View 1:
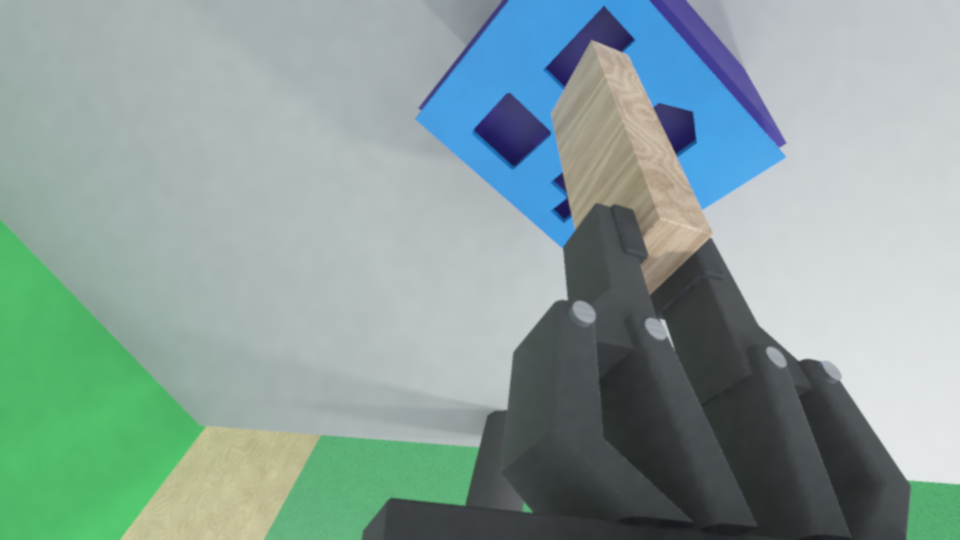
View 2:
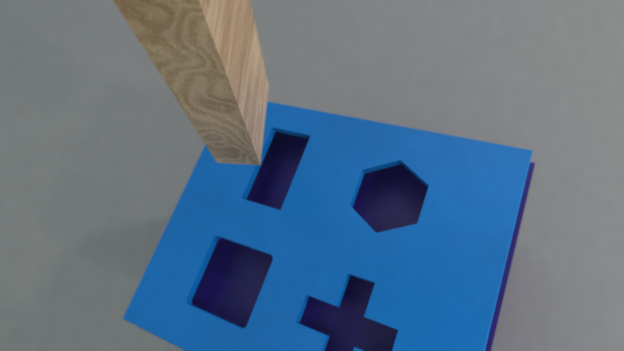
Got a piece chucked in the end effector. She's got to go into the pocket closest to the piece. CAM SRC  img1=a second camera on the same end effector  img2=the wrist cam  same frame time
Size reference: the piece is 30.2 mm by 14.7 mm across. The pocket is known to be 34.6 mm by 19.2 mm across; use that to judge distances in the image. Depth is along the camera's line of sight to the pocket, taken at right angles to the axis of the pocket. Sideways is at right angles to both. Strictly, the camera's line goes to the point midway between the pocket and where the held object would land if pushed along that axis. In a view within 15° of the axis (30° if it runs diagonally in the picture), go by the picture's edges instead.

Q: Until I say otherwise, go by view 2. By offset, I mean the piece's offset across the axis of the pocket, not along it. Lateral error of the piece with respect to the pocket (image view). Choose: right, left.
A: Right
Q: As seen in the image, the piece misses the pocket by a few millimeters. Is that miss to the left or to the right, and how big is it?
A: To the right, 2.0 mm
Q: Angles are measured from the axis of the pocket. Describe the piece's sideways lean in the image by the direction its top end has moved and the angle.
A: Right, 10°
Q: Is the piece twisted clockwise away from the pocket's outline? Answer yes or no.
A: No
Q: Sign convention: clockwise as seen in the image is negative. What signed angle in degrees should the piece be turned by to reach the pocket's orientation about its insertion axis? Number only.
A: -17
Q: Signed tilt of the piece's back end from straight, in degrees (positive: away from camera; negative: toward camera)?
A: -14°
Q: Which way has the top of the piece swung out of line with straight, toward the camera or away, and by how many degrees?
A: Toward the camera, 14°
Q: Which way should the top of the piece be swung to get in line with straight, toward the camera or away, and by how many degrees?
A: Away from the camera, 14°
